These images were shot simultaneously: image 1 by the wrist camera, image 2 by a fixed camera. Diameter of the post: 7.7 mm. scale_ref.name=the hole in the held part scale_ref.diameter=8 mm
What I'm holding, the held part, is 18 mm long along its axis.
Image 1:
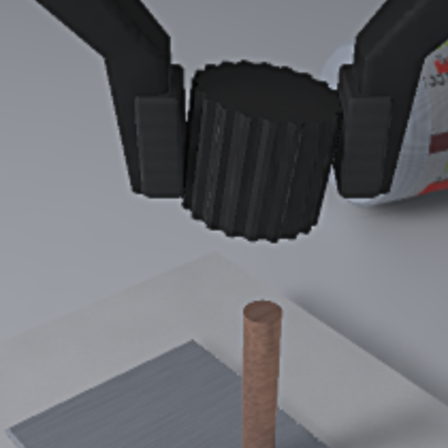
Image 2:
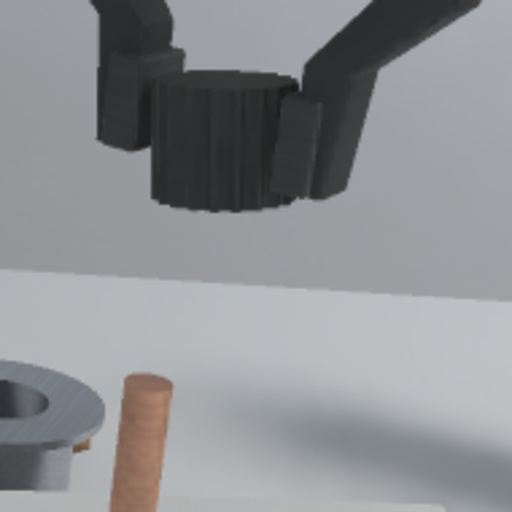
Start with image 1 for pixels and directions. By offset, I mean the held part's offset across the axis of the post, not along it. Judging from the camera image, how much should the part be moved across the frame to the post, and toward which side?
2.7 mm toward the right

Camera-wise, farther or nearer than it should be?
Nearer

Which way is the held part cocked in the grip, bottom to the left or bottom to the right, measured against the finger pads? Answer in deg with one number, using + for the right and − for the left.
-8

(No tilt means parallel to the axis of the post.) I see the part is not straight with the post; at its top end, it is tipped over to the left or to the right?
It is tipped to the right.

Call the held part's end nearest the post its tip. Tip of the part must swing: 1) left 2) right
2

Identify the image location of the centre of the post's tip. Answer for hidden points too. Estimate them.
(262, 311)

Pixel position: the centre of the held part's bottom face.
(249, 205)

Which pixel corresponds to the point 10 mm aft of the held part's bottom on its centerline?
(260, 143)

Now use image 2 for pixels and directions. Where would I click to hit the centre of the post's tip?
(148, 382)

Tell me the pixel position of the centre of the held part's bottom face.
(223, 197)

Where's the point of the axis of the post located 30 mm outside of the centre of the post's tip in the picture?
(172, 194)

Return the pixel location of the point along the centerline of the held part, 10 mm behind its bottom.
(224, 131)

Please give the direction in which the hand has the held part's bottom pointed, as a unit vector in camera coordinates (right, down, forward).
[-0.02, 0.92, 0.39]

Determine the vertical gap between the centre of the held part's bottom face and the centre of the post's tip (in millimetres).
28.3 mm

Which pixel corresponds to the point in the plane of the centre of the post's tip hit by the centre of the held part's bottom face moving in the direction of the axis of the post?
(199, 369)

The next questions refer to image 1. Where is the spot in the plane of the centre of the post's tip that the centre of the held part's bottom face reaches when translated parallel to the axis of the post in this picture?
(247, 347)

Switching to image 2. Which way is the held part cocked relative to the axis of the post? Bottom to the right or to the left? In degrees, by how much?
Right, 8 degrees

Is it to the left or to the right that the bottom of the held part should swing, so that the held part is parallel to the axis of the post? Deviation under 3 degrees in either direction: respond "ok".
Left
